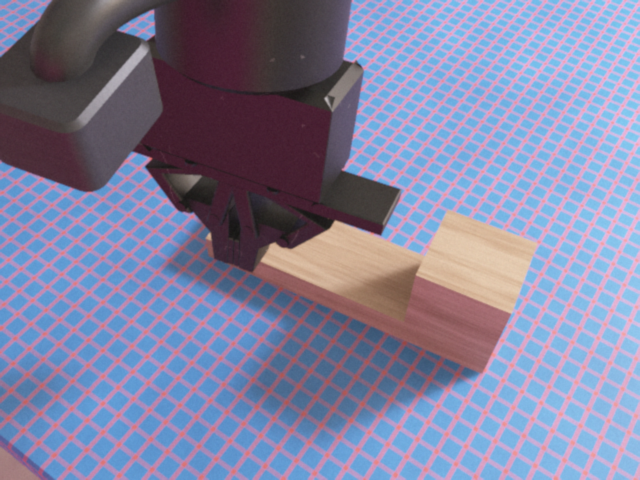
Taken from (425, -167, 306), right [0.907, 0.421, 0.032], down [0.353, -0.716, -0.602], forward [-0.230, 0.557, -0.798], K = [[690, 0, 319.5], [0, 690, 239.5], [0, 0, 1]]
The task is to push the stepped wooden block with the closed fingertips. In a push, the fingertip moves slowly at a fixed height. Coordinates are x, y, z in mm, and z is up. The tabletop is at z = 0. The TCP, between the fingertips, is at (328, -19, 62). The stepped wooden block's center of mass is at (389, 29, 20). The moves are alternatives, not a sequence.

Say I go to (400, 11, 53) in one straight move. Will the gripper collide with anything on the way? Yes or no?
Yes

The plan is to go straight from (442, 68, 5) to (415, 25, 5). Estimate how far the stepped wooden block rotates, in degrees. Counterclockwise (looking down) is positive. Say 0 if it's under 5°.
-14

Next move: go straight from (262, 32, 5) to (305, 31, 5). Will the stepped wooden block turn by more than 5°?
No
